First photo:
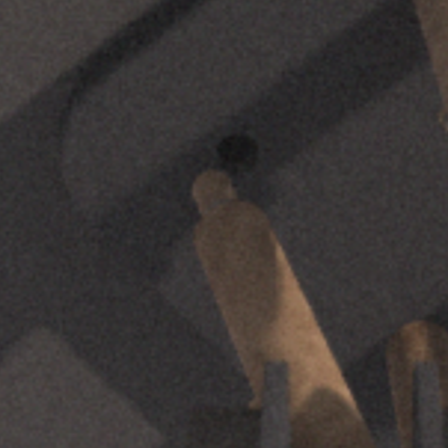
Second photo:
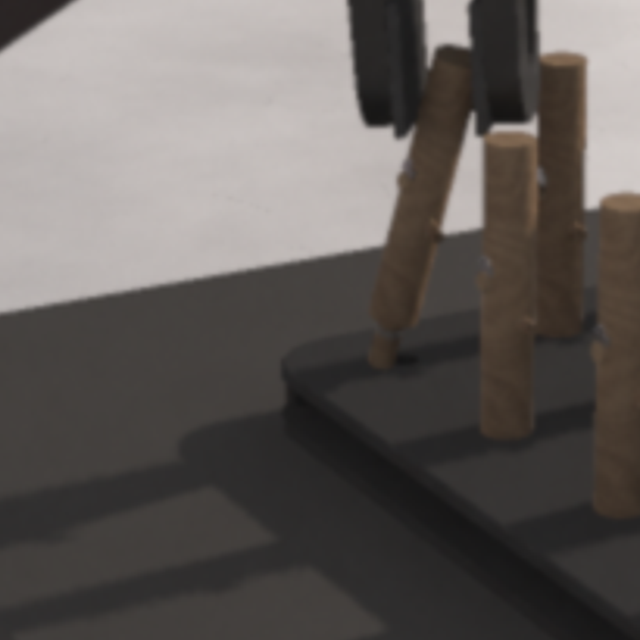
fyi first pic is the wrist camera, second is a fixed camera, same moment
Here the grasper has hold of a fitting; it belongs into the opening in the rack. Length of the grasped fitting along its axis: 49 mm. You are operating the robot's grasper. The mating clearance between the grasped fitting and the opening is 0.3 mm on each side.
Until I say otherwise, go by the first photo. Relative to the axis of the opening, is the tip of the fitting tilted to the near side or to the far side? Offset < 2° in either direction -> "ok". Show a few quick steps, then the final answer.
Tip at (210, 186)
30 mm back along its center line: (299, 389)
If it were straight, that would be at (209, 365)
The difference has a component of 33.2 px to the far side
At about 10.2 px/mm, that's 33.2 / 10.2 = 3.3 mm
Its back end leans asin(3.3 / 30) = 6° that way, so its tip points to the near side
Final answer: near side
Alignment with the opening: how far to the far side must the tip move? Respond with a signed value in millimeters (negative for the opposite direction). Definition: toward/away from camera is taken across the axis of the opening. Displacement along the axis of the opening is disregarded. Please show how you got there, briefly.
The first photo: tip at (210, 186), opening at (237, 154)
The second photo: tip at (380, 362), opening at (403, 359)
Let g be the gap along the axis, d the offset away from the first photo's camera, and s the offset to the right in the first photo
s ≈ -2.6 mm
In the first photo it looks 3.0 mm out along the axis: 0.46 g + 0.89 d + 0.02 s = 3.0
In the second photo it looks -0.3 mm out along the axis: 0.93 g - 0.35 d - 0.07 s = -0.3
Solving: g = 0.6 mm, d = 3.1 mm
Final answer: -3.1
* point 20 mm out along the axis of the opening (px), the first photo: (240, 262)
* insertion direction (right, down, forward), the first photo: [-0.08, -0.48, 0.88]
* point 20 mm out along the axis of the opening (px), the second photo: (403, 226)
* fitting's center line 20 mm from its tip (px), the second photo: (412, 240)
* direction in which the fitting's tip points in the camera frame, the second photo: [-0.27, 0.88, 0.39]
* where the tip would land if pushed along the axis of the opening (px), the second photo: (380, 366)
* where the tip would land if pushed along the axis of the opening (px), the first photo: (210, 182)
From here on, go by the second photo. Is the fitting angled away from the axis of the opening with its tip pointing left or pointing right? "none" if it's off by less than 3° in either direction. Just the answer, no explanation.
left
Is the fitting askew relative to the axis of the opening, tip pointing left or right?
left
